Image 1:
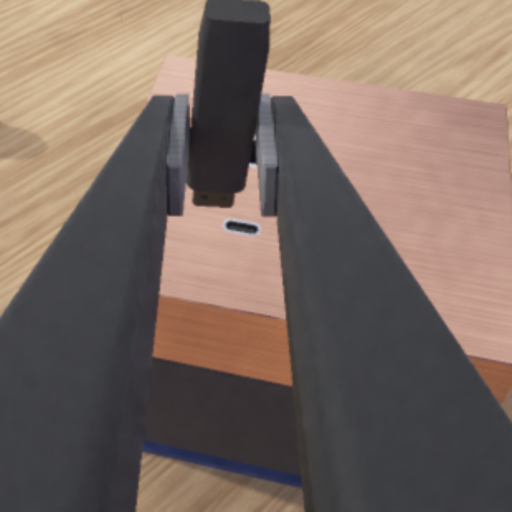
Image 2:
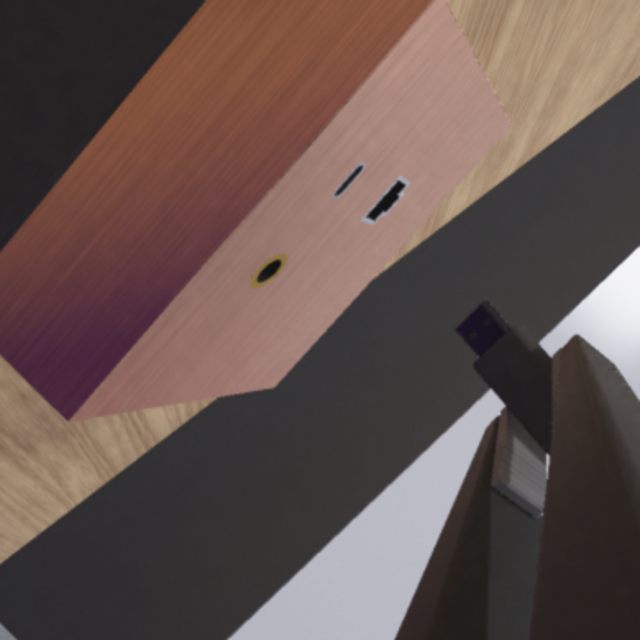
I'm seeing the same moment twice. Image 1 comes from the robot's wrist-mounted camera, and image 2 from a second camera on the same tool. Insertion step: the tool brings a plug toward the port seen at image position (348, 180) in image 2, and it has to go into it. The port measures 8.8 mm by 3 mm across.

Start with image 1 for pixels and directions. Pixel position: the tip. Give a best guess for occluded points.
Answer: (212, 202)
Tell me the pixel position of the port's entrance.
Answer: (241, 227)
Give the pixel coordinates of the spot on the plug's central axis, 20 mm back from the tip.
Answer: (221, 133)
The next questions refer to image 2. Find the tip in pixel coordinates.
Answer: (470, 314)
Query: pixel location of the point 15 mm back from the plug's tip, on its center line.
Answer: (525, 378)
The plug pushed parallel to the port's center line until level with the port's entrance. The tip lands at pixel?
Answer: (298, 145)
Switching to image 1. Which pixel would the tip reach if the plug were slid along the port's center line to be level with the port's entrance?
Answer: (213, 318)
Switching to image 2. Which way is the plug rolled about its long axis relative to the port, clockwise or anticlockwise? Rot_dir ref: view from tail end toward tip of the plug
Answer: Anticlockwise
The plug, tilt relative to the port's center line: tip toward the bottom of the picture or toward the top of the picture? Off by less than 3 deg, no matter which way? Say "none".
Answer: Up
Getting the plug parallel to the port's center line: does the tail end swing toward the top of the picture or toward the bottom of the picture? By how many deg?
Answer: 5.0 deg up
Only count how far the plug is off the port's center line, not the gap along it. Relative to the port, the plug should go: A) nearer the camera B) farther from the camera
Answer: B
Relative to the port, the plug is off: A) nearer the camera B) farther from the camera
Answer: A
